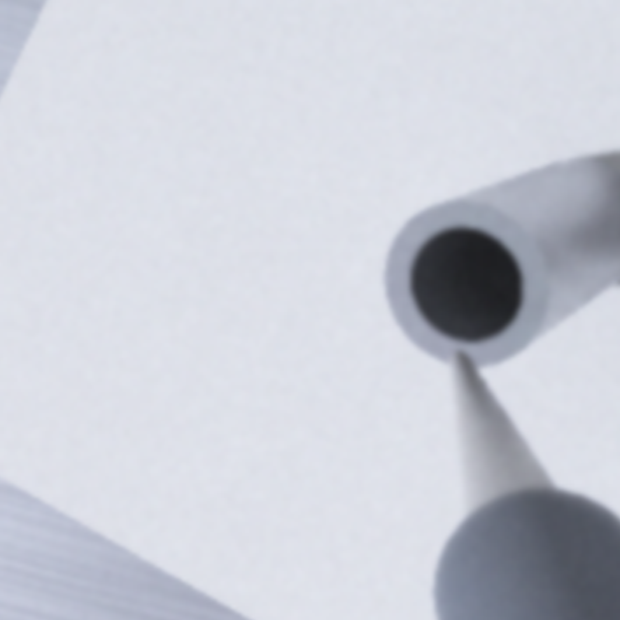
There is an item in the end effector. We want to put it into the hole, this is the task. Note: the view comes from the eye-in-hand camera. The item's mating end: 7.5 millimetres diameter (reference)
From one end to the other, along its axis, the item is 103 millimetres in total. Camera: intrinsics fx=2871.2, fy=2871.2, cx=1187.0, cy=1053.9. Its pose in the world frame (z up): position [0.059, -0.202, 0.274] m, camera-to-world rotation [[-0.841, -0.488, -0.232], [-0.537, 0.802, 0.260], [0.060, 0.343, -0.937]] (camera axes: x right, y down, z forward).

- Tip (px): [460, 361]
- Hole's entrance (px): [466, 285]
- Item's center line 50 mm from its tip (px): [545, 597]
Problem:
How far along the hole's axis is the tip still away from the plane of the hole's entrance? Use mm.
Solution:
Unclear from nearly end-on: about 0 to 15 mm. A look from the side would settle it.
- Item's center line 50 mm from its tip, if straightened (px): [289, 473]
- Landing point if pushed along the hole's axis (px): [477, 349]
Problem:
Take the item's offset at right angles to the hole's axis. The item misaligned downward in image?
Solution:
Yes
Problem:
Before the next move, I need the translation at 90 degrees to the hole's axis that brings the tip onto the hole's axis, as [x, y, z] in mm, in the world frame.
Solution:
[2.7, -3.5, 0.0]
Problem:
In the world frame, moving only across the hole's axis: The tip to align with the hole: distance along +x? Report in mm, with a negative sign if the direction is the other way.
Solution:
+3
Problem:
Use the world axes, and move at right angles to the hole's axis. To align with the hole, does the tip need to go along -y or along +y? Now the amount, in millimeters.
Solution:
-y, 4 mm
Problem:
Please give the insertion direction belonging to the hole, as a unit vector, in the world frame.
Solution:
[0.00, 0.00, -1.00]
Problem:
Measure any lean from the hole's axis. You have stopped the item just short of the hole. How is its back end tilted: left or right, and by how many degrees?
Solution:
Right, 14°
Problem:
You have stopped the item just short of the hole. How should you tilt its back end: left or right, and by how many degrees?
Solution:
Left, 14°
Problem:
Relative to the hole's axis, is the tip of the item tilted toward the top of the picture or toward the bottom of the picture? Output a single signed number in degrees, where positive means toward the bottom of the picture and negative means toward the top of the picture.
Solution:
-8
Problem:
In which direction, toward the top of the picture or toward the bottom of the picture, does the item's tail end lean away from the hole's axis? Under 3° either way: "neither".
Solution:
Down
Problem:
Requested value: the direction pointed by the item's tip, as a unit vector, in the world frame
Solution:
[0.28, 0.01, -0.96]
